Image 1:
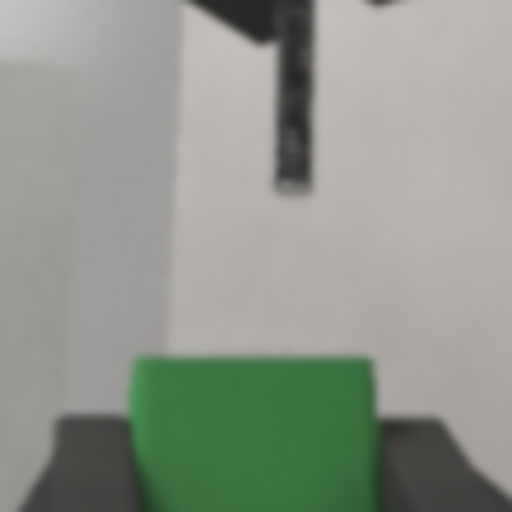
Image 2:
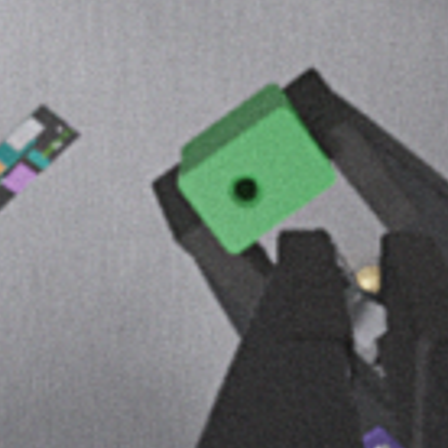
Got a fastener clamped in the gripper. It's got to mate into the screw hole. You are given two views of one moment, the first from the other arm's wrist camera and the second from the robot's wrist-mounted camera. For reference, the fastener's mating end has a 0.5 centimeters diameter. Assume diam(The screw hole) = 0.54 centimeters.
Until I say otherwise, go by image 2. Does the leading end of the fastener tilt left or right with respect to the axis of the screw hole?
left

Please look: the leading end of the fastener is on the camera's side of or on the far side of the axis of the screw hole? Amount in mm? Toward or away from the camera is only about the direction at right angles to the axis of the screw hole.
6.5 mm to the far side

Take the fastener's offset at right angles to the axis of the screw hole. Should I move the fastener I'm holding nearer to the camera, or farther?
I should move it nearer.

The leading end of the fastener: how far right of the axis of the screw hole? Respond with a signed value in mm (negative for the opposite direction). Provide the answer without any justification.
11.4

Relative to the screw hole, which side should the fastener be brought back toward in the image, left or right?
Left
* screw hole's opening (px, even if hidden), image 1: (220, 374)
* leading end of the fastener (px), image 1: (293, 192)
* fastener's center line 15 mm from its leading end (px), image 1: (295, 74)
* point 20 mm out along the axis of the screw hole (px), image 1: (216, 216)
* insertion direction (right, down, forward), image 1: [0.00, 0.94, -0.35]
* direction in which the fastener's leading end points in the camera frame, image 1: [-0.06, 0.95, -0.32]
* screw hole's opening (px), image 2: (246, 190)
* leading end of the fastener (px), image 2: (318, 238)
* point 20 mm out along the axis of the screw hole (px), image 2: (252, 222)
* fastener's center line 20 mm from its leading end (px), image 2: (339, 277)
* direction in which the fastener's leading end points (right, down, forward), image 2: [-0.10, -0.13, 0.99]
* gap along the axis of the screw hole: 19.7 mm
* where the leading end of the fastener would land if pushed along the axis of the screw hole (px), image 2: (306, 205)
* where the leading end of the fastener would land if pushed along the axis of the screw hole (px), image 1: (300, 355)
